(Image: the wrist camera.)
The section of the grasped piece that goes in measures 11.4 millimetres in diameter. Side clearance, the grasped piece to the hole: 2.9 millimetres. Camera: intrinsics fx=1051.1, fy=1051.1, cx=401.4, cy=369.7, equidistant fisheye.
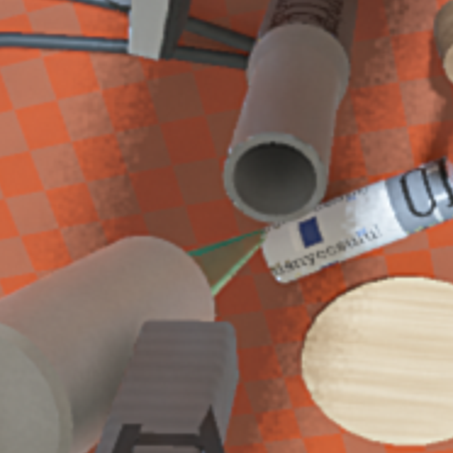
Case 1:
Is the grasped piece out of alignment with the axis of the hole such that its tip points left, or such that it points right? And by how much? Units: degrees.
right, 16.6°
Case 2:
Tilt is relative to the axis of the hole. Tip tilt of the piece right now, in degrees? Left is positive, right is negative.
-16.6°
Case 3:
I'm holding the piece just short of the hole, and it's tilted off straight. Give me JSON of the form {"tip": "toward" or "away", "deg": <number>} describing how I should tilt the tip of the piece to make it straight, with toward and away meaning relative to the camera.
{"tip": "toward", "deg": 16.0}
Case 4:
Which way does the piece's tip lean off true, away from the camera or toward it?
Away
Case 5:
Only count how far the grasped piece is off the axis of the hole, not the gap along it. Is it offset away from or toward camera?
Toward
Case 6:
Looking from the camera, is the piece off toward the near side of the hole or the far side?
Near side
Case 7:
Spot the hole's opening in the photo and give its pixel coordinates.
(274, 179)
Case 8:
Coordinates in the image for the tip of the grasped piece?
(260, 236)
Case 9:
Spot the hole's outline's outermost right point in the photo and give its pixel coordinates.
(316, 188)
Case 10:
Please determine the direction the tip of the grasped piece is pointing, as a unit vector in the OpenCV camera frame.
[0.21, -0.32, 0.92]
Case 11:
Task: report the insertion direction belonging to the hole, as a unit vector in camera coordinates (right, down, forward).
[0.00, -0.63, 0.78]
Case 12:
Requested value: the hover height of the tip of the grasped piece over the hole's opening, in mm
23.9 mm
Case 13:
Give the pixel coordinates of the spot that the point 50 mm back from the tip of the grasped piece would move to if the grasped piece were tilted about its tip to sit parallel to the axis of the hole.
(223, 420)
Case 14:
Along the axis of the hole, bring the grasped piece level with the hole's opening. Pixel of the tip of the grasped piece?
(274, 173)
